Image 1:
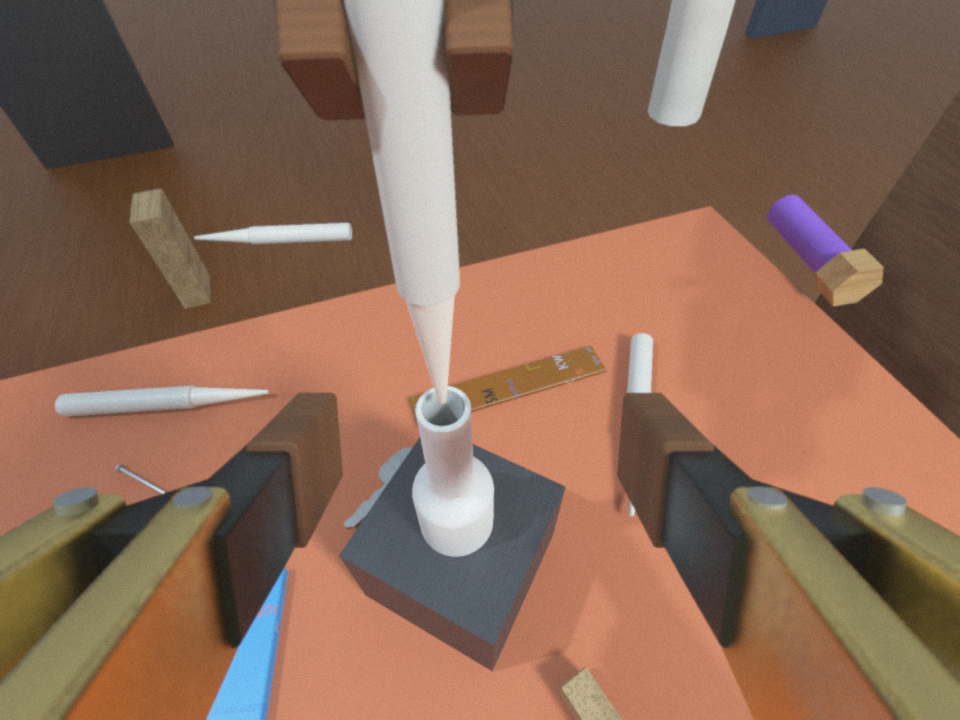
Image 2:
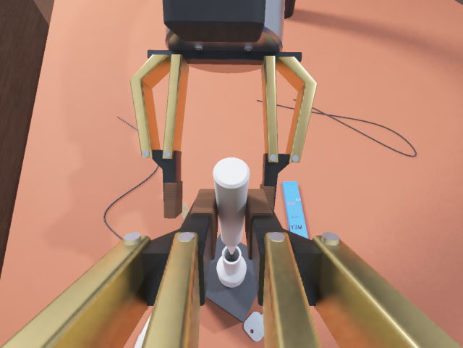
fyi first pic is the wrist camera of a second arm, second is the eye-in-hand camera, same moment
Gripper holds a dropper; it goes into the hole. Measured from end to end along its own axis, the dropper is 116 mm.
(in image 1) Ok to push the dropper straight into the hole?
Yes. It's lined up and straight, so guide it straight in.
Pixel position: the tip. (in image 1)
(442, 400)
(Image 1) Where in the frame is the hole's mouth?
(443, 407)
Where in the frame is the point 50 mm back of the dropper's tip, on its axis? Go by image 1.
(424, 255)
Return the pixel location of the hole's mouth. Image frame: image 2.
(231, 254)
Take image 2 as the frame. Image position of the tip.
(231, 253)
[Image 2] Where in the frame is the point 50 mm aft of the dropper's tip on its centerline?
(231, 231)
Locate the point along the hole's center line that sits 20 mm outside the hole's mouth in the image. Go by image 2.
(231, 247)
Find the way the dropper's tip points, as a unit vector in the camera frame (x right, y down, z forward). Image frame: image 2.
[0.00, 0.53, 0.85]
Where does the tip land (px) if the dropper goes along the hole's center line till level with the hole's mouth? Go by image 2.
(231, 254)
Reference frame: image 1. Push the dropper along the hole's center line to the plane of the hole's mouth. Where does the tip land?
(443, 407)
